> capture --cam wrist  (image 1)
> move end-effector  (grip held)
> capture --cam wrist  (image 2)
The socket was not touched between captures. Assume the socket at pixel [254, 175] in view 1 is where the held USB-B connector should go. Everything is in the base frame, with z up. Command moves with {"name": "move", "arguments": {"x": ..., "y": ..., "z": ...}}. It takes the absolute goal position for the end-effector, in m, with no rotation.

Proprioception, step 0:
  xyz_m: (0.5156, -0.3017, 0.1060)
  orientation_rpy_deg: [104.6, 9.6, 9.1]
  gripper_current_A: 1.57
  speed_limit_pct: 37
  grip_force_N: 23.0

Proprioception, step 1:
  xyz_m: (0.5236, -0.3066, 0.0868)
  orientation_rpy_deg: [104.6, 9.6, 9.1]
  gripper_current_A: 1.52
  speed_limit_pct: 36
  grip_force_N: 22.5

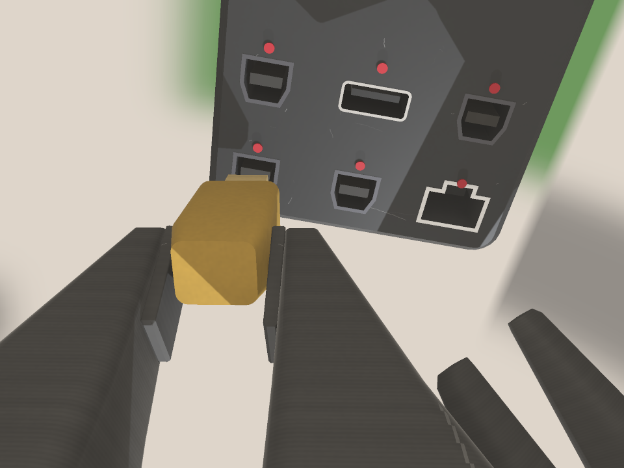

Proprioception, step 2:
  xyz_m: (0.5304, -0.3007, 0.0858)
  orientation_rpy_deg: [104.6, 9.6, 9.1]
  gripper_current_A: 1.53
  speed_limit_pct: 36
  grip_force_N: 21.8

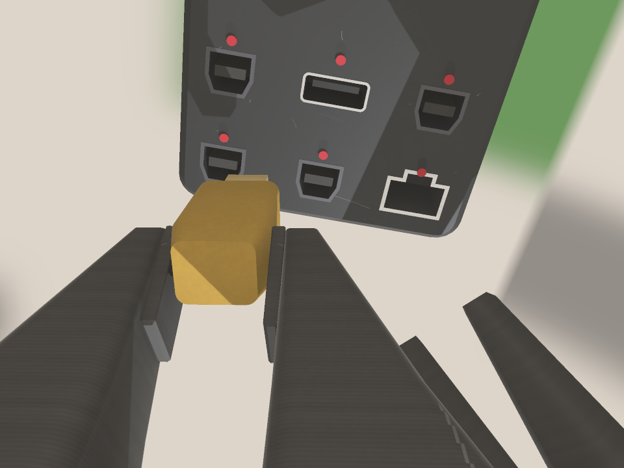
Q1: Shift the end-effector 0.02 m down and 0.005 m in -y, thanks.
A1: {"name": "move", "arguments": {"x": 0.5304, "y": -0.3057, "z": 0.0658}}
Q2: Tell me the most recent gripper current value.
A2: 1.53 A
